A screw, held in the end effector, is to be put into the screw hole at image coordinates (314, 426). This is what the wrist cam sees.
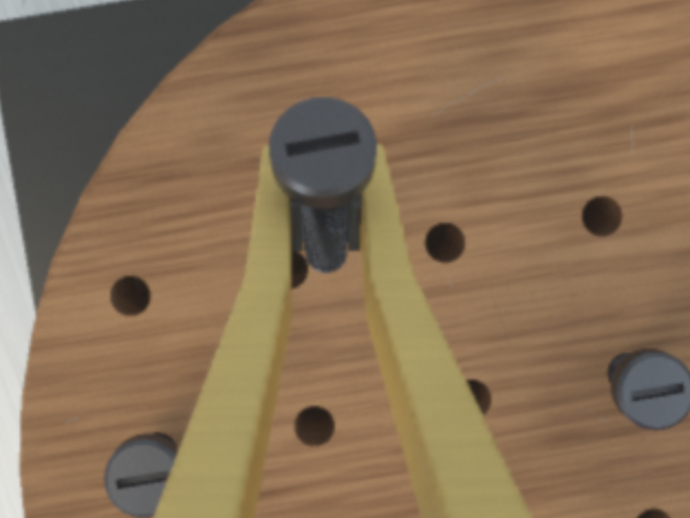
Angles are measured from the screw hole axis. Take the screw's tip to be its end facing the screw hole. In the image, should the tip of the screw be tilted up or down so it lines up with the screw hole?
up
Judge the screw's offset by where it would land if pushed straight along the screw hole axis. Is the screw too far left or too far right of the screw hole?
right
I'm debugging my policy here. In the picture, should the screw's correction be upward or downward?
Downward
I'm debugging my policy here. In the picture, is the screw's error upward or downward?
Upward
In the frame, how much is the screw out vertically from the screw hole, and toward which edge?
38.7 mm, toward the top edge
